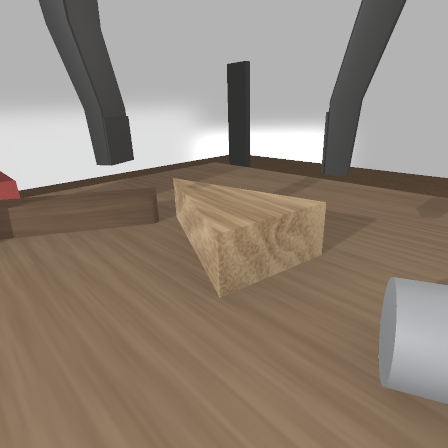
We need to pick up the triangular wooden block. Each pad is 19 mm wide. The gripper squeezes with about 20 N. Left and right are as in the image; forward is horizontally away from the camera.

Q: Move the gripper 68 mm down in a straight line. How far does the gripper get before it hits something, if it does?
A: About 58 mm
